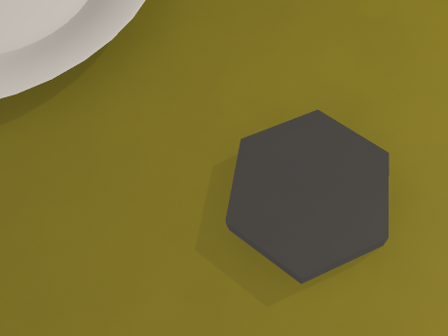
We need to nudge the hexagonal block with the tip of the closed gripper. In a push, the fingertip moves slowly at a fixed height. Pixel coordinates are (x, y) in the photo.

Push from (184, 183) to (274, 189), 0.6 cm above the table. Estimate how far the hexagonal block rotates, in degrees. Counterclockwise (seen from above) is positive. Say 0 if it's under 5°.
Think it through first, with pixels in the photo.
In the photo, it goes mostly right.
The center of mass is at (310, 190).
The push's line passes through the center of mass.
Pushing right, through the center of mass, slides it with almost no turn.
Answer: 0
